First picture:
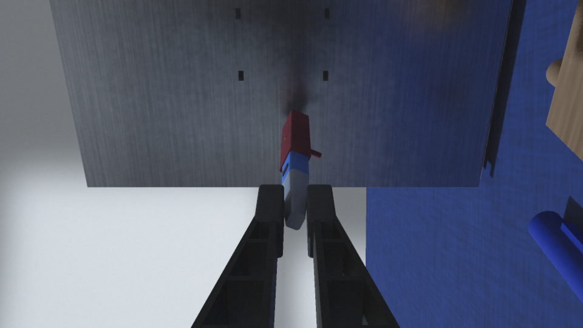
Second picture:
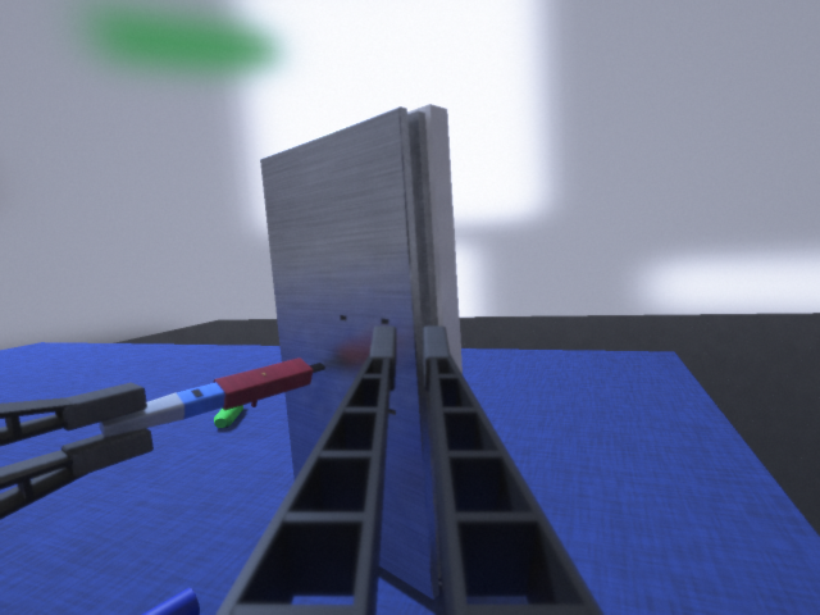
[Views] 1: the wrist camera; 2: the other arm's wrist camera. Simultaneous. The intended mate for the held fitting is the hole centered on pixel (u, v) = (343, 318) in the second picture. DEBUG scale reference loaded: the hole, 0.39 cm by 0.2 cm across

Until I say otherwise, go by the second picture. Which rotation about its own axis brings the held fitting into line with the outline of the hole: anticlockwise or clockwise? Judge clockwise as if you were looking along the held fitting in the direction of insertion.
Anticlockwise

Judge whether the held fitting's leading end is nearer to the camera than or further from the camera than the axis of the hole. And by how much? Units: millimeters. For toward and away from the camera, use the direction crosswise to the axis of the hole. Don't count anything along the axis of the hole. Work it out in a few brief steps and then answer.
The second picture: tip at (322, 366), hole at (343, 318)
The first picture: tip at (295, 115), hole at (241, 75)
Let g be the gap along the axis, d the offset away from the second picture's camera, and s the offset downward in the second picture
s ≈ 16.6 mm
In the second picture it looks 11.9 mm out along the axis: 0.8 g + 0.61 d - 0.04 s = 11.9
In the first picture it looks 7.5 mm out along the axis: 0.3 g + 0.79 d - 0.53 s = 7.5
Solving: g = 0.0 mm, d = 20.6 mm
So: 20.6 mm further

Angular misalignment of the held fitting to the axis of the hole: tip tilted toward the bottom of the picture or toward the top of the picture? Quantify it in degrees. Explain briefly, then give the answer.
Tip at (322, 366)
50 mm back along its center line: (198, 400)
If it were straight, that would be at (198, 400)
The difference has a component of 0.0 px toward the top of the picture
At about 3.03 px/mm, that's 0.0 / 3.03 = 0.0 mm
Its back end leans asin(0.0 / 50) = 0° that way
So: 0°

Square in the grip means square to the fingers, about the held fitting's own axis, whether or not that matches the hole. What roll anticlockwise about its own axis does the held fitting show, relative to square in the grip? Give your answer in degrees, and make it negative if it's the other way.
-24
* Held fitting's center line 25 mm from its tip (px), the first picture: (295, 140)
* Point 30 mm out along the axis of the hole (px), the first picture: (232, 101)
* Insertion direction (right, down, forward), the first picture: [0.00, -0.44, 0.90]
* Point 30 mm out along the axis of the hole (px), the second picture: (272, 331)
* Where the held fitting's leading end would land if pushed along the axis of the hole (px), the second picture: (323, 366)
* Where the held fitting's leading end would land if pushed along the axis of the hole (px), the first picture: (295, 115)
